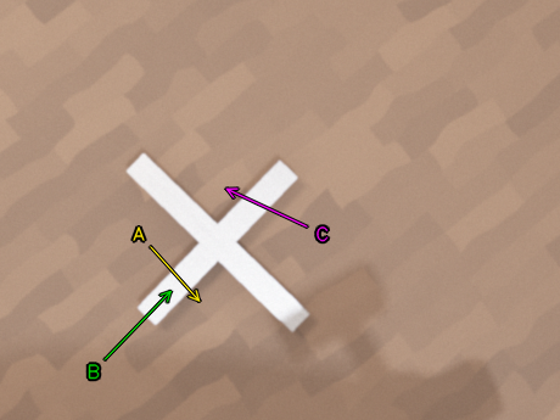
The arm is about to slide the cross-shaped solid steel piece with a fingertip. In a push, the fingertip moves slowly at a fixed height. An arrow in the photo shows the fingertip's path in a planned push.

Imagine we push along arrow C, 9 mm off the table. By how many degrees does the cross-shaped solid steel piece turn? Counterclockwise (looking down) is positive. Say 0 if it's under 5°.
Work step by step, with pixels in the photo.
The push goes from (306, 226) to (226, 189).
In the photo, it goes mostly left.
The center of mass is at (217, 241).
The push's line passes above the center of mass.
Pushing left, above the center of mass, turns it counterclockwise.
Answer: 26
